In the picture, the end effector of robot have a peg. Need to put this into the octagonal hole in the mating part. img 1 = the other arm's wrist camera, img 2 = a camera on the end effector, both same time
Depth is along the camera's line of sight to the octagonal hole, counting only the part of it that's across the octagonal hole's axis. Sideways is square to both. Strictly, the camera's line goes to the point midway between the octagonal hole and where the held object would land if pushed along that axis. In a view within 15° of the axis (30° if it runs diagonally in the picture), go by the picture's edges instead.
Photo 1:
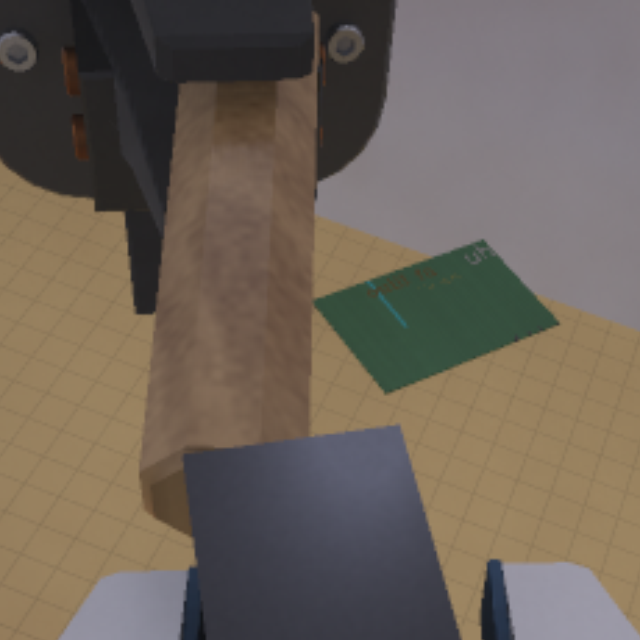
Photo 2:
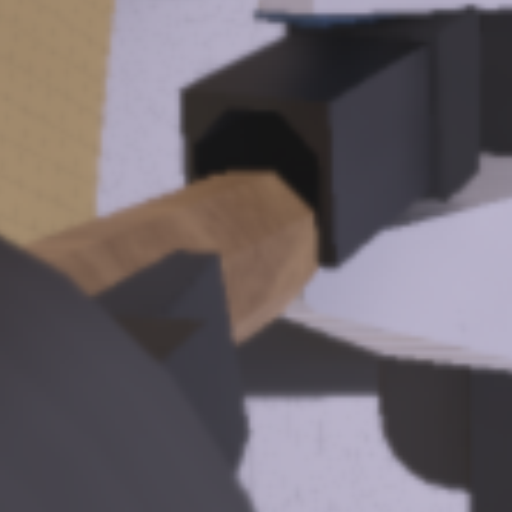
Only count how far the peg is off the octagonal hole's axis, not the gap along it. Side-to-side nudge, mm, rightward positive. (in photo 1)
5.3 mm

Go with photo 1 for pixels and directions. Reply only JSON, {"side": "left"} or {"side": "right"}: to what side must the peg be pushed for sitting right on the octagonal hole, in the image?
{"side": "right"}

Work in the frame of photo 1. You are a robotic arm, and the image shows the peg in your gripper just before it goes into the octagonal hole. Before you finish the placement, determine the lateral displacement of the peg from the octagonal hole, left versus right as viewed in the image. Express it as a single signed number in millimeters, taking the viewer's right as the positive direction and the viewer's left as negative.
-5.3 mm

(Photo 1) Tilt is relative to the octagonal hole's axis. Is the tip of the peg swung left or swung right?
It's swung left.

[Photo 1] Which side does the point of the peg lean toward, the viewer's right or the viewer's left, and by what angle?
The viewer's left, 11°

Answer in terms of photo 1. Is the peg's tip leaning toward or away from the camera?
It's leaning away from the camera.

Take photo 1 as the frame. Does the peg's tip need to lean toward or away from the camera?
It needs to lean toward the camera.

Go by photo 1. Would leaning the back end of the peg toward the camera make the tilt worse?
Yes
